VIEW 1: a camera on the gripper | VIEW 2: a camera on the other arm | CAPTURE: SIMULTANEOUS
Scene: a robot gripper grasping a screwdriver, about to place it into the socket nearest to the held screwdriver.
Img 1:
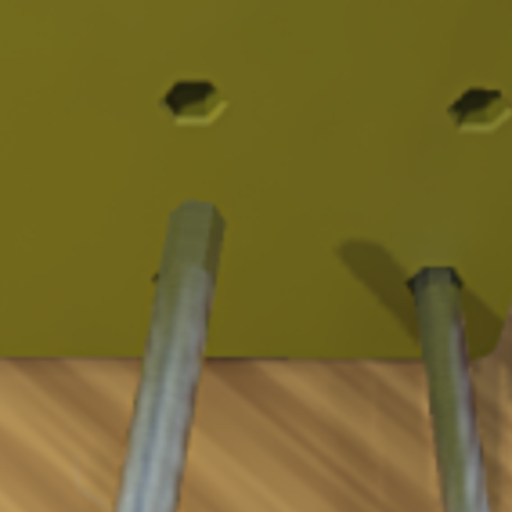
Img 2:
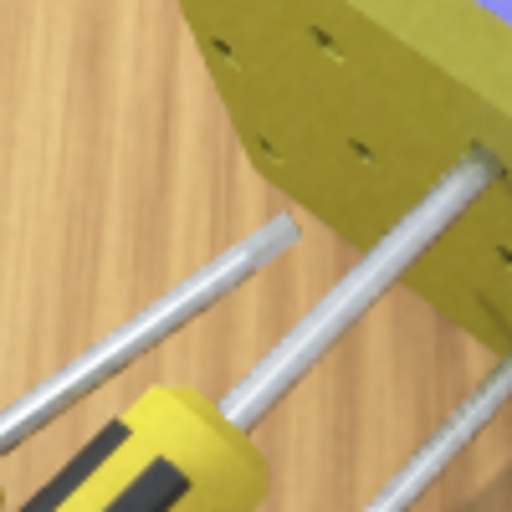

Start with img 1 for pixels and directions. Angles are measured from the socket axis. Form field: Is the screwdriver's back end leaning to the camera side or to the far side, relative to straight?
The back end leans 2° to the camera side.
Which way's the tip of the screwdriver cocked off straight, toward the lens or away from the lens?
Away
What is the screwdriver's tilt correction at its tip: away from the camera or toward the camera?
The tip needs 2° toward the camera.
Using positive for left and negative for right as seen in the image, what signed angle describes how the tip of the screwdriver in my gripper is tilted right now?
-9°
